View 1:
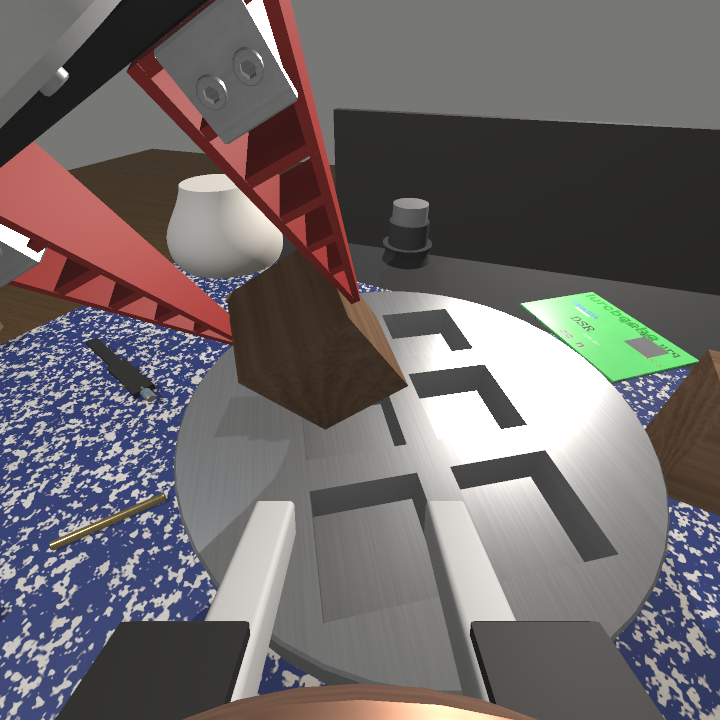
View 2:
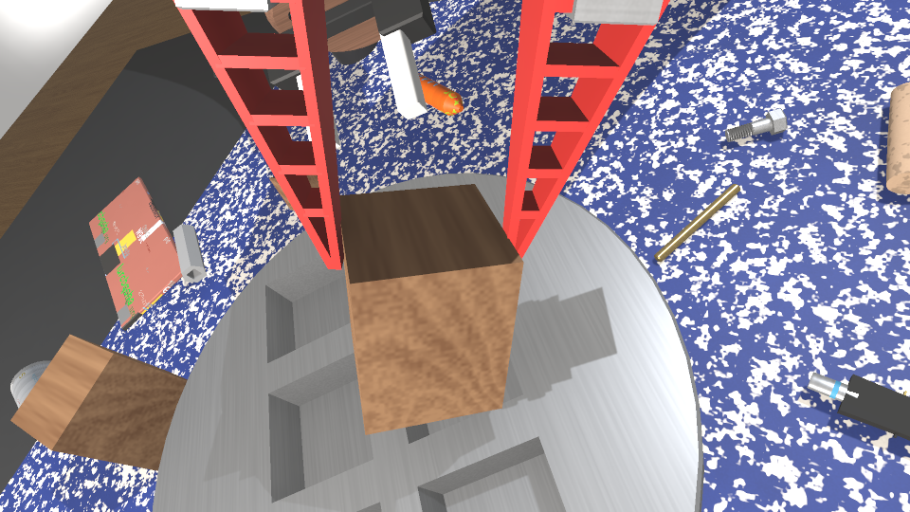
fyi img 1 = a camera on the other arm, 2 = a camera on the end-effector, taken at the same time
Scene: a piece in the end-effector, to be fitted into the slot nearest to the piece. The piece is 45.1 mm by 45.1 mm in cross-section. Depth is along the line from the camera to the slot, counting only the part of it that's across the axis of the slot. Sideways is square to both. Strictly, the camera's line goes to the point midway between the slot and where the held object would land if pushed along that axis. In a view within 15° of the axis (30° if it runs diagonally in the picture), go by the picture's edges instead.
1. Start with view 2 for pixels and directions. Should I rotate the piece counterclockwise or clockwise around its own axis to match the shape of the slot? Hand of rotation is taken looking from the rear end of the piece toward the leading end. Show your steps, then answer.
Across its leading end, its midline runs from (357, 380) to (482, 358)
Matched to the slot, that would run from (357, 377) to (482, 361)
So it's rolled about 3° counterclockwise
Answer: clockwise
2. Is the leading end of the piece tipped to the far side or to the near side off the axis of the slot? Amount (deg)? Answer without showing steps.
far side, 5 degrees
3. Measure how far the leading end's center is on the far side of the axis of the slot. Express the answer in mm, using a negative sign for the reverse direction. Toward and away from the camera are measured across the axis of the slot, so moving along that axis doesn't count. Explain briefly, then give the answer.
View 2: leading end at (421, 369), slot at (448, 362)
View 1: leading end at (351, 370), slot at (348, 414)
Let g be the gap along the axis, d the offset away from view 2's camera, and s the offset downward in view 2
s ≈ 8.0 mm
In view 2 it looks 6.2 mm out along the axis: 0.52 g + 0.85 d - 0.03 s = 6.2
In view 1 it looks 21.7 mm out along the axis: 0.66 g - 0.55 d + 0.51 s = 21.7
Solving: g = 21.9 mm, d = -5.8 mm
Answer: -5.8
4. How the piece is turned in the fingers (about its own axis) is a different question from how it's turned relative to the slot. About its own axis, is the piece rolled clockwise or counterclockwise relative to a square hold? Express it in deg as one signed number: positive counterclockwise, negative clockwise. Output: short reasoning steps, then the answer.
Across its leading end, its midline runs from (357, 380) to (482, 358)
Square in the fingers, that would run from (357, 369) to (484, 368)
So it's rolled about 12° counterclockwise
Answer: +12
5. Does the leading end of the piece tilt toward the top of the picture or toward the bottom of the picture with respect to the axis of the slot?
down
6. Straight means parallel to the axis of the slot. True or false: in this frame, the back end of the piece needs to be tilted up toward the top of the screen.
False
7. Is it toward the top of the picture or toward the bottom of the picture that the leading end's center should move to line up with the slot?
up
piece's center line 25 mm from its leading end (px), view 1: (327, 348)
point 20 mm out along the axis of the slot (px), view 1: (348, 386)
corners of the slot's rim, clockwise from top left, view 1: (298, 388), (382, 377), (406, 444), (306, 460)
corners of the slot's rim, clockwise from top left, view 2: (387, 336), (485, 289), (523, 394), (408, 444)
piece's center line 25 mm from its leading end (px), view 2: (421, 317)
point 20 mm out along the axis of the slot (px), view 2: (426, 344)
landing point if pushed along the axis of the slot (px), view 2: (446, 387)
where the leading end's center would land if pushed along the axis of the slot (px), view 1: (352, 400)
